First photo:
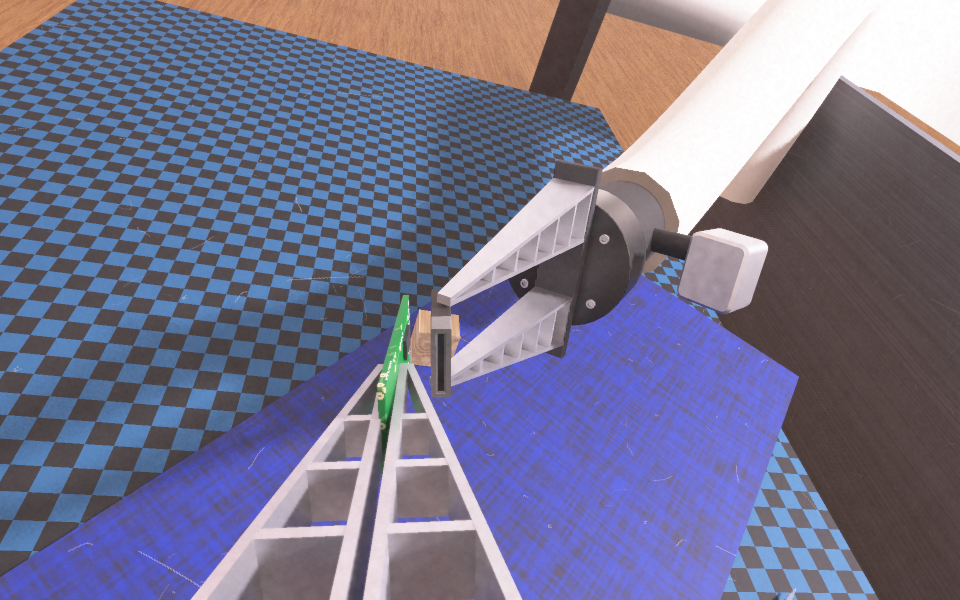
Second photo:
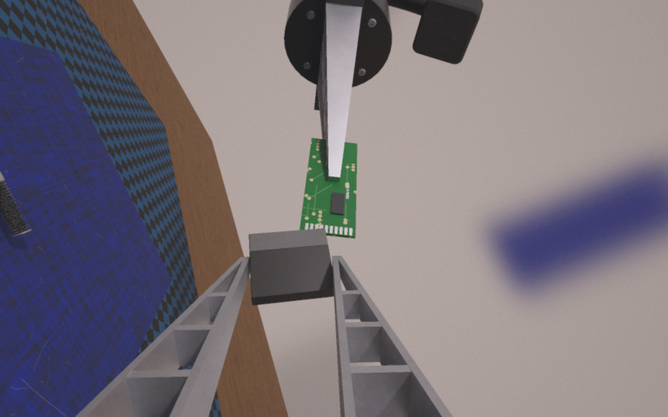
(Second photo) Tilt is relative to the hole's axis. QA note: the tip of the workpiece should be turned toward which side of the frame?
Right
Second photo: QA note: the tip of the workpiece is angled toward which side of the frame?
Left
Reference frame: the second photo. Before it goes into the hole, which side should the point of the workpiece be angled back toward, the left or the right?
It should be angled back toward the right.
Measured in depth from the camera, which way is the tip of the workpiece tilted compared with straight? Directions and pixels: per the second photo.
Toward the camera
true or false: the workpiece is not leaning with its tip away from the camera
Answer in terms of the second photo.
true
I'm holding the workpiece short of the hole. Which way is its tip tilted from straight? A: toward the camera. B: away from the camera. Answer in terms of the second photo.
A
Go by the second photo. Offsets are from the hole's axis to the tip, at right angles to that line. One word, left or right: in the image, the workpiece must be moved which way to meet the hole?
left
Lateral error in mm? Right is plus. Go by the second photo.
15.2 mm
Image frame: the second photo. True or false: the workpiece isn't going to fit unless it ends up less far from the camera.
True
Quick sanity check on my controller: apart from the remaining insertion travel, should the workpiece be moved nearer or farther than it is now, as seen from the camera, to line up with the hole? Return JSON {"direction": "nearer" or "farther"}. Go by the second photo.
{"direction": "nearer"}
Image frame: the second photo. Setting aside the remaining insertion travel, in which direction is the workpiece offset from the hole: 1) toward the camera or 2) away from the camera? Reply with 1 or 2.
2
